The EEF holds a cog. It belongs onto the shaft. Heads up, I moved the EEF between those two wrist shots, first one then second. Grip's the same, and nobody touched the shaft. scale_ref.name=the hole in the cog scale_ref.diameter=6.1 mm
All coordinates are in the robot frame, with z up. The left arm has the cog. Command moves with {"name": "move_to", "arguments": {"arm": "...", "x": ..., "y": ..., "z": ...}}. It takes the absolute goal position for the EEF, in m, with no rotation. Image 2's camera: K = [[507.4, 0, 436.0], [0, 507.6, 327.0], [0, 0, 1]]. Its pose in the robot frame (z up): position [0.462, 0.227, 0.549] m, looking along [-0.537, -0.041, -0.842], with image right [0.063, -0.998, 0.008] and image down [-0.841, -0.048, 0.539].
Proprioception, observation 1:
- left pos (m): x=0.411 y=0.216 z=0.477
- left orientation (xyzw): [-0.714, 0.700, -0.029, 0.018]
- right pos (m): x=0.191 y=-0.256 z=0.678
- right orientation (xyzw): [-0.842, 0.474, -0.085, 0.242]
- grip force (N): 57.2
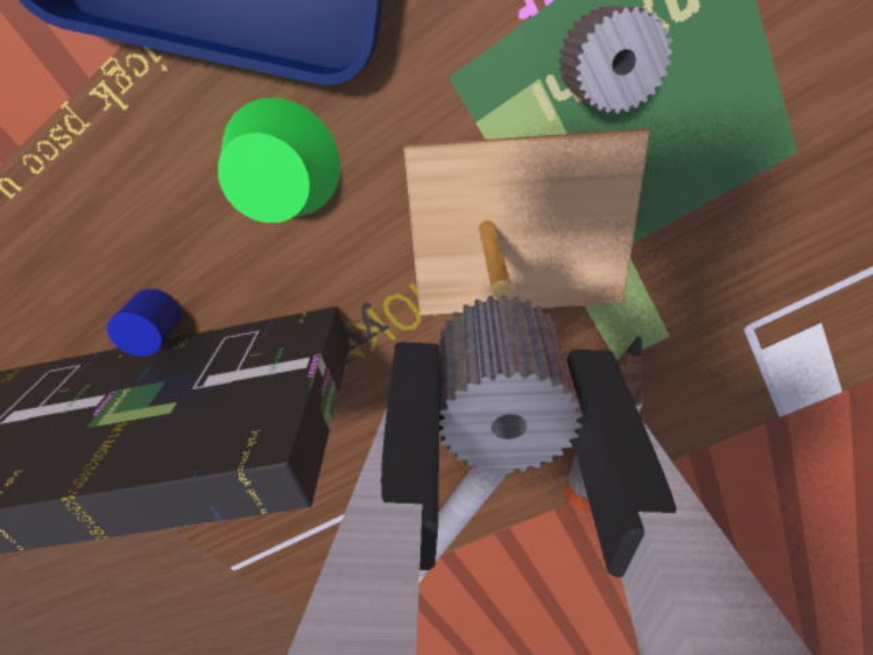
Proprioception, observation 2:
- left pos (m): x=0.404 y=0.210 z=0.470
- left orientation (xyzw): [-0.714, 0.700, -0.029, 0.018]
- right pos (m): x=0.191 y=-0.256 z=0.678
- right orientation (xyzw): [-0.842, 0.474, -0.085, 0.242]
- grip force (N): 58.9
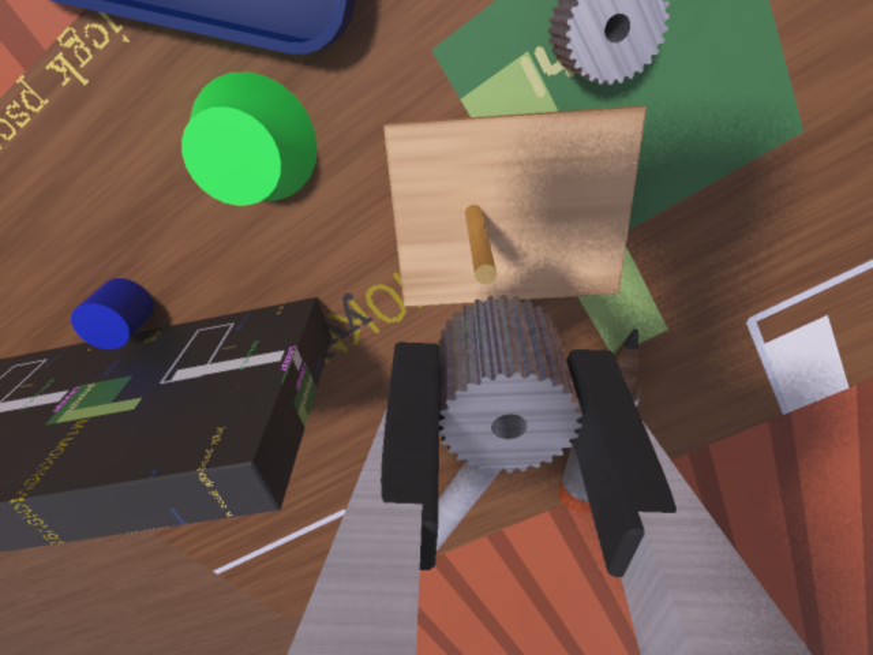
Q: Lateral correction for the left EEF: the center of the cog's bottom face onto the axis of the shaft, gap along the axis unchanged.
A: {"name": "move_to", "arguments": {"arm": "left", "x": 0.406, "y": 0.210, "z": 0.470}}

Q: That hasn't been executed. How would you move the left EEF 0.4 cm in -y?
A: {"name": "move_to", "arguments": {"arm": "left", "x": 0.404, "y": 0.206, "z": 0.470}}
